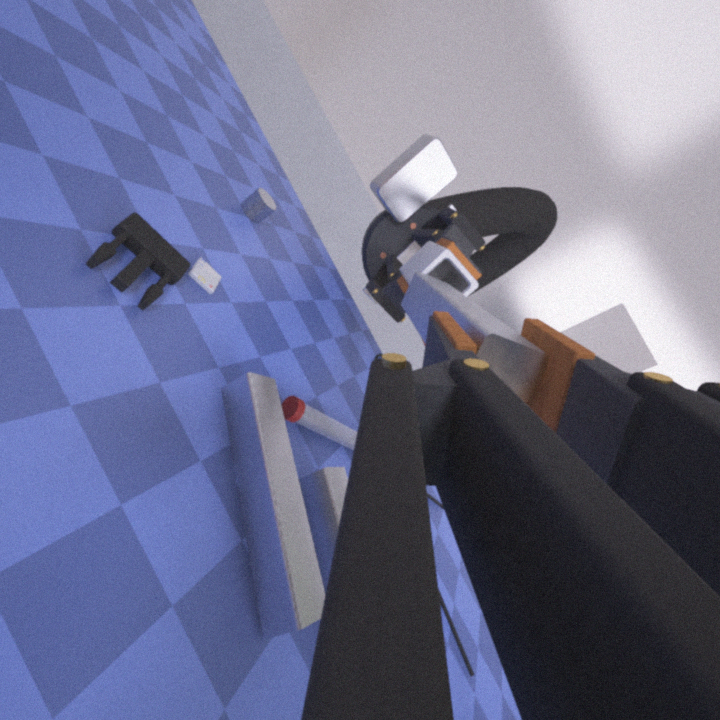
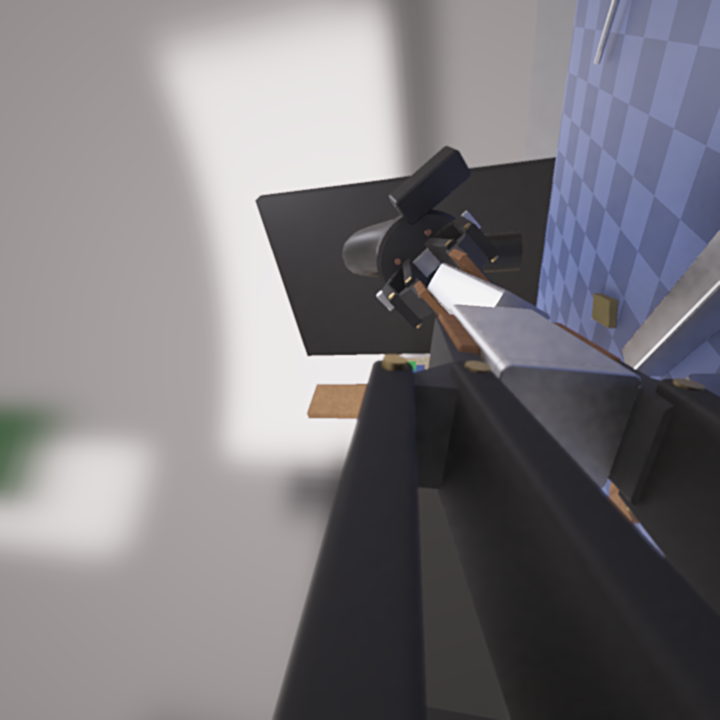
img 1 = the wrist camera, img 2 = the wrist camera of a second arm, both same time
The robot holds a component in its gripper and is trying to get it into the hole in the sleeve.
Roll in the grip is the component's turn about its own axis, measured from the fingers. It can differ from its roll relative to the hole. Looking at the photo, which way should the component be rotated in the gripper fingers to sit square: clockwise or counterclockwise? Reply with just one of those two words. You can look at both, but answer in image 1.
counterclockwise

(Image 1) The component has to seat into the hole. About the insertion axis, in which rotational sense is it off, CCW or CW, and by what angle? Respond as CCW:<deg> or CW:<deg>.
CCW:23.8

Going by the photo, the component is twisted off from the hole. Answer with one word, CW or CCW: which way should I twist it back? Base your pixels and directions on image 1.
CW

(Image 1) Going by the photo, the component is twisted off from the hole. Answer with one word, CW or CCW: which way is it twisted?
CCW

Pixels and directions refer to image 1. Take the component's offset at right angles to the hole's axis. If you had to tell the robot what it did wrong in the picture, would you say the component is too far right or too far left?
I'd say it's too far left.

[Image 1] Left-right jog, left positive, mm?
-11.0 mm

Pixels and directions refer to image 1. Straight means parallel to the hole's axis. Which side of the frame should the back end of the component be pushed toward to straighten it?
Left

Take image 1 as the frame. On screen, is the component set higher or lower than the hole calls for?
lower

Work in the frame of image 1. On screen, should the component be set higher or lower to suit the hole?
higher
